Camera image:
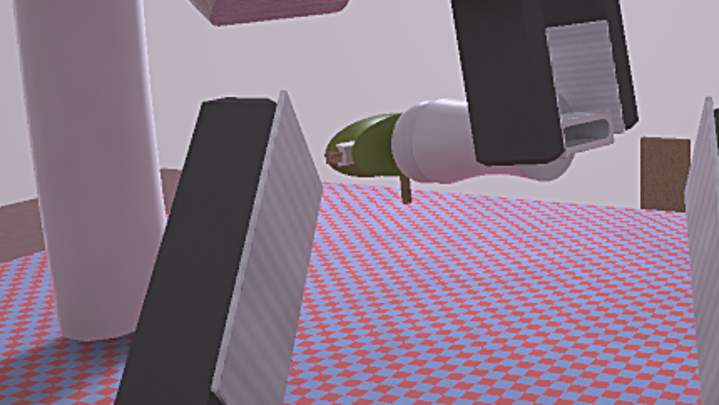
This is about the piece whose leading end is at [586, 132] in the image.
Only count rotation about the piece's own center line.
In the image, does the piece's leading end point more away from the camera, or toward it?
Toward
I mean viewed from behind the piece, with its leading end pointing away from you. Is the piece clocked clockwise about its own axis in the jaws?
No
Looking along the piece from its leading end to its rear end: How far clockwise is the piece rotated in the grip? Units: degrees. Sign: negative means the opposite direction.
5
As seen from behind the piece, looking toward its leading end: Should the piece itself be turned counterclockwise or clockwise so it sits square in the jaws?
Clockwise
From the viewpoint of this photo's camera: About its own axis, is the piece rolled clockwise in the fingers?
Yes
